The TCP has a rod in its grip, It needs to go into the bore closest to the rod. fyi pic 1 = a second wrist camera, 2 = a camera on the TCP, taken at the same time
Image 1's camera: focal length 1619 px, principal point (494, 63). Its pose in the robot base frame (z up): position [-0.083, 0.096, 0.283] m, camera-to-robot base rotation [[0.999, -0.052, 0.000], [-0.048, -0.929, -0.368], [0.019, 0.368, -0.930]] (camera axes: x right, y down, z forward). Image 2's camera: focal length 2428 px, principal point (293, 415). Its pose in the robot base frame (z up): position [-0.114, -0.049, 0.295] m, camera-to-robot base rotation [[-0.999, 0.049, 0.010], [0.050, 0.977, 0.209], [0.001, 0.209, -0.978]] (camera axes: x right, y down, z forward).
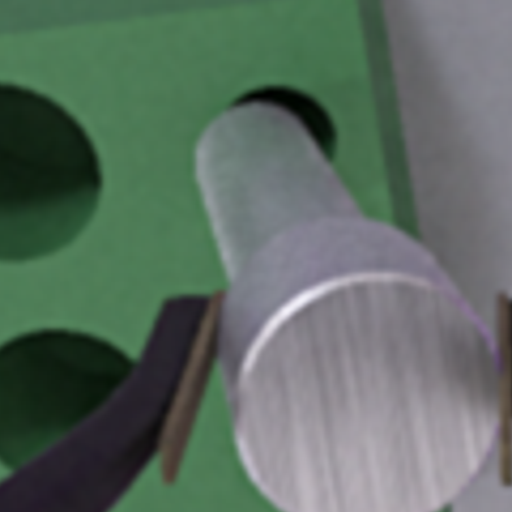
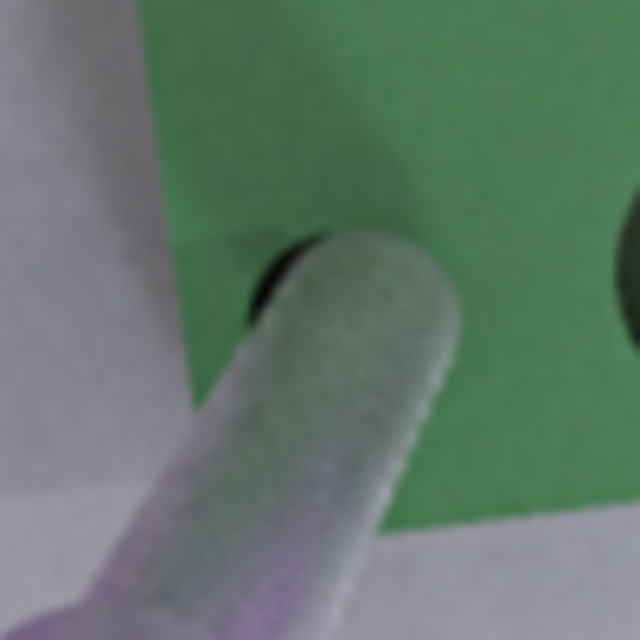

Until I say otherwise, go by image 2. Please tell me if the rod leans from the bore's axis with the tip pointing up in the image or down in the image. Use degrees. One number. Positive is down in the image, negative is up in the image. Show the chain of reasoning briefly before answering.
Tip at (369, 315)
50 mm back along its center line: (248, 541)
If it were straight, that would be at (389, 422)
The difference has a component of 126.3 px down in the image
At about 12.14 px/mm, that's 126.3 / 12.14 = 10.4 mm
Its back end leans asin(10.4 / 50) = 12° that way, so its tip points up in the image
Answer: -12
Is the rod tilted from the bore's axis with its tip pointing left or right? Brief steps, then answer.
Tip at (369, 315)
50 mm back along its center line: (248, 541)
If it were straight, that would be at (389, 422)
The difference has a component of 140.8 px left
At about 12.49 px/mm, that's 140.8 / 12.49 = 11.3 mm
Its back end leans asin(11.3 / 50) = 13° that way, so its tip points right
Answer: right
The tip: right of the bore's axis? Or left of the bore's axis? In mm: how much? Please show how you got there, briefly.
Tip at (369, 315), bore at (338, 322)
Gap along the axis ≈ 4.6 mm
Pushed straight in, it lands at (368, 307)
Its miss has a component of 30.4 px right
Scale that way ≈ 9.88 px/mm
Offset = 30.4 / 9.88 = 3.1 mm
Answer: right, 3.1 mm
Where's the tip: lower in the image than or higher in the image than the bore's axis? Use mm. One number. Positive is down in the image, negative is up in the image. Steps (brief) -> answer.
Tip at (369, 315), bore at (338, 322)
Gap along the axis ≈ 4.6 mm
Pushed straight in, it lands at (368, 307)
Its miss has a component of 14.7 px up in the image
Scale that way ≈ 9.75 px/mm
Offset = 14.7 / 9.75 = 1.5 mm
Answer: -1.5
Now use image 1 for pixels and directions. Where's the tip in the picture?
(255, 161)
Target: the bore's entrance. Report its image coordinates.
(278, 139)
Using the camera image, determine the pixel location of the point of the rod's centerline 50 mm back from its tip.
(296, 247)
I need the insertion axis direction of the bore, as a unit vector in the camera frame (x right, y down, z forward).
[-0.02, -0.37, 0.93]
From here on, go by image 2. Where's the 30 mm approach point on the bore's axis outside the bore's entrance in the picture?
(344, 380)
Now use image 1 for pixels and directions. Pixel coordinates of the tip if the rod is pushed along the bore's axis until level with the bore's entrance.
(258, 148)
